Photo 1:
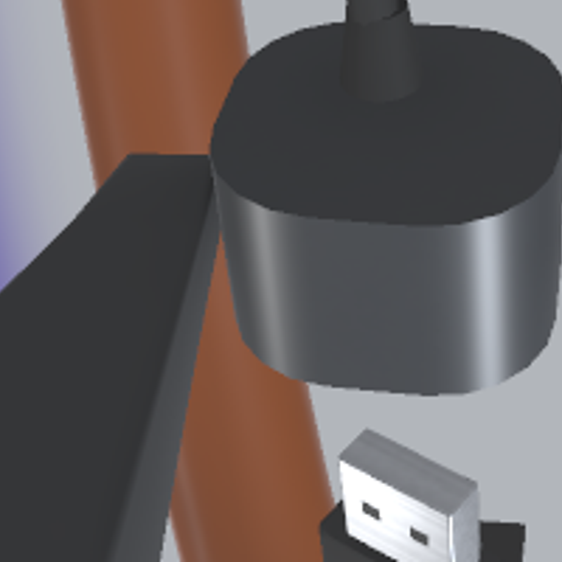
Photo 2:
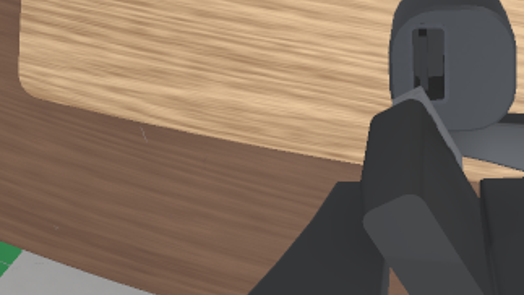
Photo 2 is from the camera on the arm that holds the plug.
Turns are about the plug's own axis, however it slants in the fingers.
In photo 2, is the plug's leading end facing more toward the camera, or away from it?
away
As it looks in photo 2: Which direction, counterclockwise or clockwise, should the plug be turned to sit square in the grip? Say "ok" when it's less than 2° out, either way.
clockwise
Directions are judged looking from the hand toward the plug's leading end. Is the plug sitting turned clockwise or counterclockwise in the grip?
counterclockwise
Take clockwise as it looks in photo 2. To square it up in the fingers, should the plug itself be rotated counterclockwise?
no
